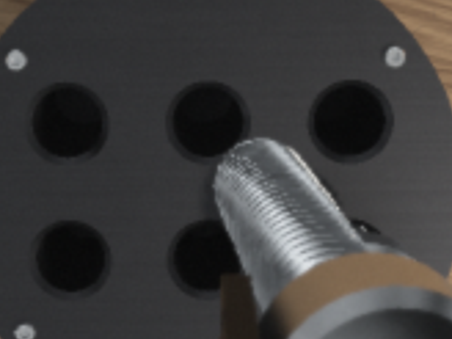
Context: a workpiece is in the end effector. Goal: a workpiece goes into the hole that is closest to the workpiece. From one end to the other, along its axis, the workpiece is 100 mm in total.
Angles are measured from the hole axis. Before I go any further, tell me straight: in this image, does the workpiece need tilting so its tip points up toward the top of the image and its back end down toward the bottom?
No
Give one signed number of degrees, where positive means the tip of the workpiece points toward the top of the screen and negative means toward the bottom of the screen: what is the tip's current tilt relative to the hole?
3.2
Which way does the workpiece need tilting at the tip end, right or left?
Right
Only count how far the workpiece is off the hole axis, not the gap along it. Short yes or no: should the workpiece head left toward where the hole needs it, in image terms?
Yes
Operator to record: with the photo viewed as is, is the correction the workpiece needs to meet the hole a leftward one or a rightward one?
Leftward
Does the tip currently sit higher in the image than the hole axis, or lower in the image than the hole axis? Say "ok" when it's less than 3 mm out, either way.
ok
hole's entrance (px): (208, 123)
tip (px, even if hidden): (259, 182)
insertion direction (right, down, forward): [0.03, -0.17, 0.98]
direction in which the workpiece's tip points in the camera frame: [-0.06, -0.22, 0.97]
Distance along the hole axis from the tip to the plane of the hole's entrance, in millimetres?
Unclear from nearly end-on: about 63 to 95 mm. A look from the side would help.
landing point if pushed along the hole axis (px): (237, 117)
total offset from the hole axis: 9 mm
